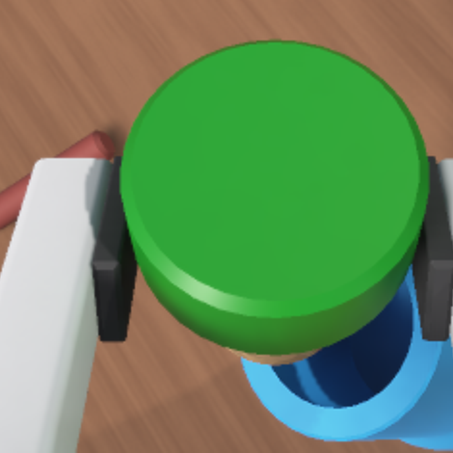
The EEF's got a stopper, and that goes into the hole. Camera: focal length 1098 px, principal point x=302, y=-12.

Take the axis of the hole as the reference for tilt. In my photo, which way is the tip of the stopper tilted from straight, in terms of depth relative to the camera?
Away from the camera
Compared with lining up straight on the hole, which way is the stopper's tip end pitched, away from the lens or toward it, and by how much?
Away from the lens, 22°
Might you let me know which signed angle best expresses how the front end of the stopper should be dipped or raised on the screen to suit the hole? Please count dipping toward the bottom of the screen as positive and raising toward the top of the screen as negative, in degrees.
-21°
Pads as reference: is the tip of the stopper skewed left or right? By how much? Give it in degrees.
0 deg
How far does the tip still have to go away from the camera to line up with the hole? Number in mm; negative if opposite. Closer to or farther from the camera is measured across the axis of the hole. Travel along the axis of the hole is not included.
-1.5
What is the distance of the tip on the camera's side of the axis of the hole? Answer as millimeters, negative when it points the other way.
-1.5
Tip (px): x=274, y=291
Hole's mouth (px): x=335, y=319
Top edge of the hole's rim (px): x=350, y=236
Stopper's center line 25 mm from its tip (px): x=275, y=184
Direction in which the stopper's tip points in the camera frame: [-0.02, 0.60, 0.80]
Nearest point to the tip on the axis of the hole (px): x=283, y=309
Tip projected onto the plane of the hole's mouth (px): x=326, y=303
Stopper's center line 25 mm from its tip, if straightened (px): x=150, y=263
